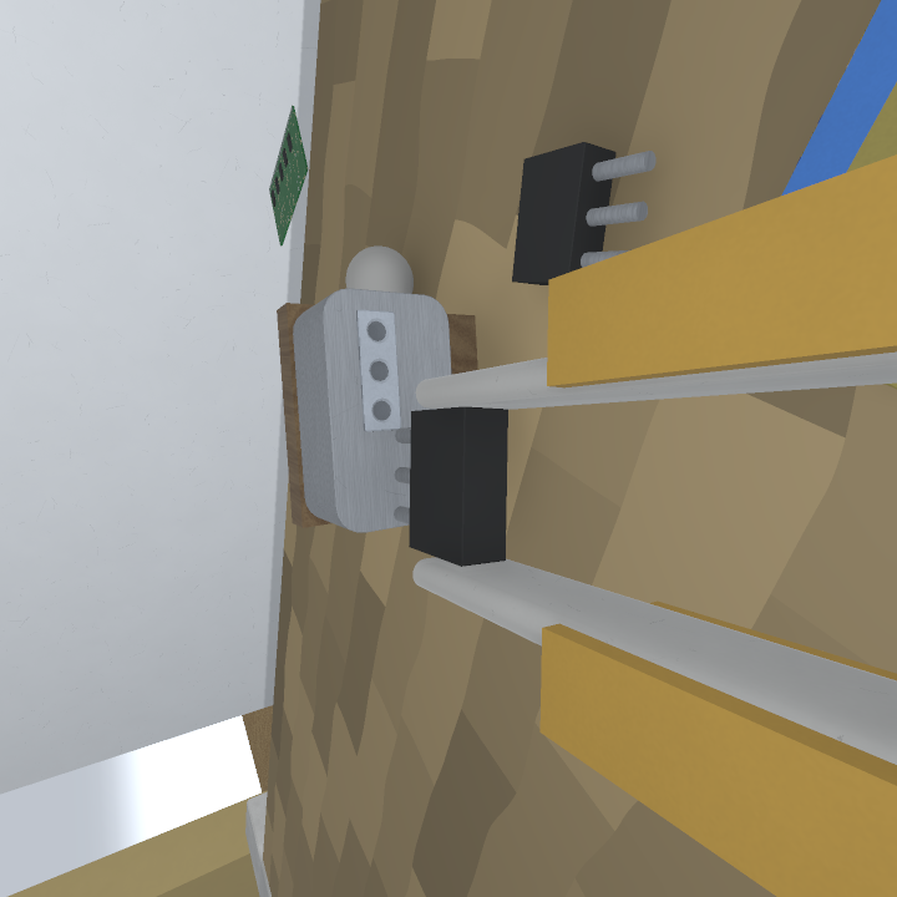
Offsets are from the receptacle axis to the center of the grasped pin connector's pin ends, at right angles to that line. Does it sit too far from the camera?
Yes.
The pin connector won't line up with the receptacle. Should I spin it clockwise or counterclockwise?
Spin it 5° counterclockwise.
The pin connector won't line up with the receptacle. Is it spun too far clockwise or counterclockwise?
It's spun 5° too far clockwise.
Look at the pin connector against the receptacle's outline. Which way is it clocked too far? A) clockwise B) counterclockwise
A
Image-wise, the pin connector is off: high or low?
Low
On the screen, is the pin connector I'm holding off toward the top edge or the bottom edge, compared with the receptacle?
bottom
